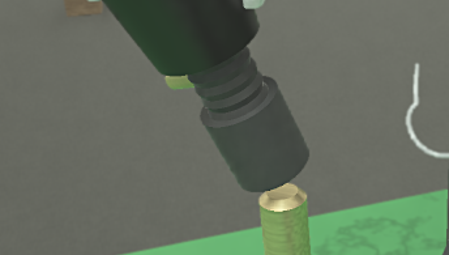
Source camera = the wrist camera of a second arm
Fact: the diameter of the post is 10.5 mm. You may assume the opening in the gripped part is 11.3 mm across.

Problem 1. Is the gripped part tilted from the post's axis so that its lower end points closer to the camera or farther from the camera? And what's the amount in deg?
Farther, 8°
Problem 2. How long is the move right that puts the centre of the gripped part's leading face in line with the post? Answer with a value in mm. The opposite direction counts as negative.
1.3
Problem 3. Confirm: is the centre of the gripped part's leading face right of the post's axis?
No
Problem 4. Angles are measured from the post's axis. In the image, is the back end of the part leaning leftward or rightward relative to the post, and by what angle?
Leftward, 18°
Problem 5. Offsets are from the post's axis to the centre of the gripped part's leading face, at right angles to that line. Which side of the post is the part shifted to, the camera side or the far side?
The far side, 1.3 mm.
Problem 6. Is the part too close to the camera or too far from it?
Too far
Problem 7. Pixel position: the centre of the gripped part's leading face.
[273, 165]
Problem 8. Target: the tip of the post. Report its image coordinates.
[282, 191]
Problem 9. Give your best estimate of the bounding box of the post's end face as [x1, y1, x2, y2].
[266, 183, 298, 199]
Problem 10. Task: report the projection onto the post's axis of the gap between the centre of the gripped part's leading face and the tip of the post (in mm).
5.9 mm
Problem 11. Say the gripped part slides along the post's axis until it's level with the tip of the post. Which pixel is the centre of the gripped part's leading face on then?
[276, 188]
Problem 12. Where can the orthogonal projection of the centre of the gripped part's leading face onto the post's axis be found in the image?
[280, 167]
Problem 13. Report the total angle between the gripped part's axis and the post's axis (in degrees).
20°
